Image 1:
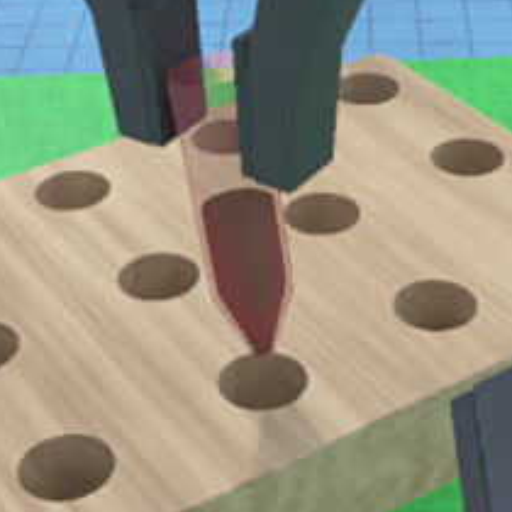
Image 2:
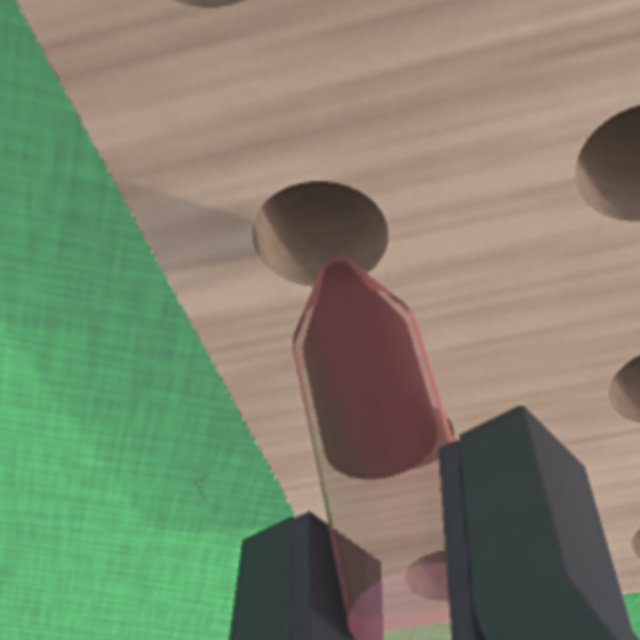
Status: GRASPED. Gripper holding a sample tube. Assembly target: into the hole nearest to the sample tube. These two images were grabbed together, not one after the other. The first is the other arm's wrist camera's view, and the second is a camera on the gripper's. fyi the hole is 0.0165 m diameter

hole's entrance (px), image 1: [262, 380]
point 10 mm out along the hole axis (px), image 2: [320, 294]
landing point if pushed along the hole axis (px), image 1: [265, 373]
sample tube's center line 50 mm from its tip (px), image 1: [214, 73]
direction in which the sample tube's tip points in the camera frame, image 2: [-0.19, -0.77, 0.61]
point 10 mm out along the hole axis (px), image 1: [259, 336]
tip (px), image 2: [336, 267]
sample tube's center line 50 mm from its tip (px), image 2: [423, 604]
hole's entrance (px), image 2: [320, 236]
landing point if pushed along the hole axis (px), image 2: [336, 242]
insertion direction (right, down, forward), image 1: [0.02, 0.68, 0.73]
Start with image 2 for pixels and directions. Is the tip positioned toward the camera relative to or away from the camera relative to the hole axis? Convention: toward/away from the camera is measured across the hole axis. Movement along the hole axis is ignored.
away
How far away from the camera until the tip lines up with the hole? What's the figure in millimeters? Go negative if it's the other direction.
-1
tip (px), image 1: [263, 354]
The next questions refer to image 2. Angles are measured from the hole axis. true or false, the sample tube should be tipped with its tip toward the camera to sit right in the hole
true
